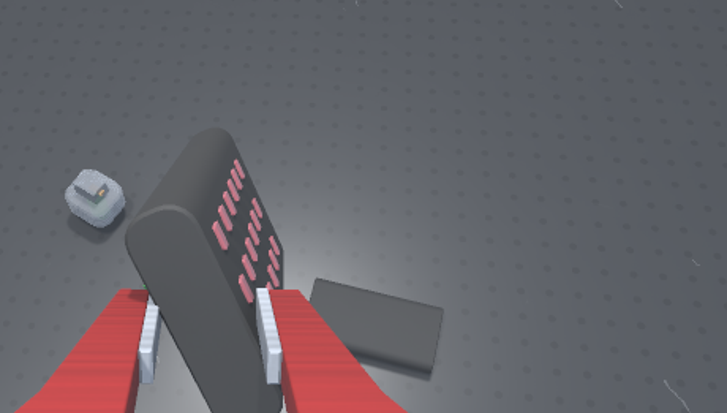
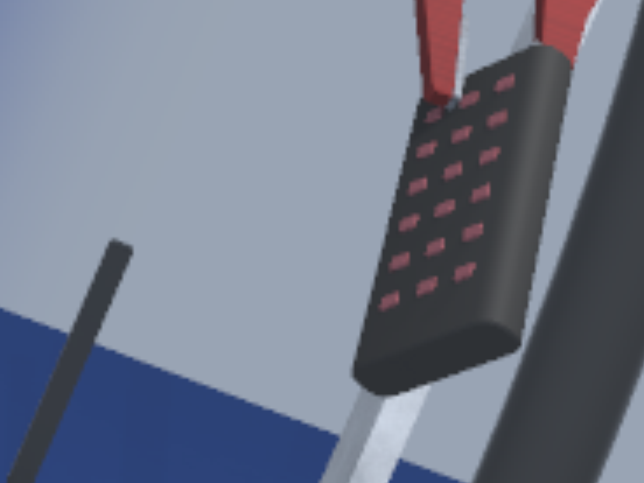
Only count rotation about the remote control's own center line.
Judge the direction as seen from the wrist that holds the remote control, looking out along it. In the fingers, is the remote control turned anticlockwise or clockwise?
Anticlockwise
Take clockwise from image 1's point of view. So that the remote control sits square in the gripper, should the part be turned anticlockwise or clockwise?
Clockwise
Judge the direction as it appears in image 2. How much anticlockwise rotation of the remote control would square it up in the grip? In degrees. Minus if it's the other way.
+26
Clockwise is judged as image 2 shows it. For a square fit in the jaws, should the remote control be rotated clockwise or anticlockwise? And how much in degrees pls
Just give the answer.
26° anticlockwise
